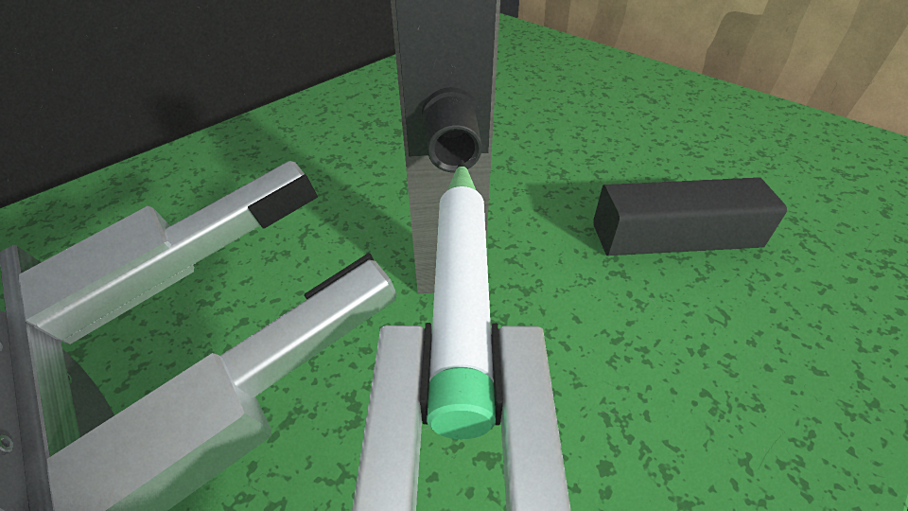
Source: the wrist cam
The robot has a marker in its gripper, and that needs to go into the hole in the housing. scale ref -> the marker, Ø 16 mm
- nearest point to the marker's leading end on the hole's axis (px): [456, 162]
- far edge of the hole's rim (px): [457, 167]
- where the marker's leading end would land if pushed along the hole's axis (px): [460, 150]
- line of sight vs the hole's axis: 32.5°

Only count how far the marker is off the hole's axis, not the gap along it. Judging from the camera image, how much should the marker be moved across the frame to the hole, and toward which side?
2 mm toward the left

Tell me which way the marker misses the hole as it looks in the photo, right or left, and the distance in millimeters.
Right, 2 millimeters
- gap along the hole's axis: 9 mm
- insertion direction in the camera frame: [-0.07, -0.70, 0.71]
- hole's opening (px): [454, 150]
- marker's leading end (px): [461, 161]

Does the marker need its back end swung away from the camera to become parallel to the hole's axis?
yes

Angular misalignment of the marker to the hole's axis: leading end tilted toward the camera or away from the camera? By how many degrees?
away, 1.8°
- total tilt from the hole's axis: 4.8°
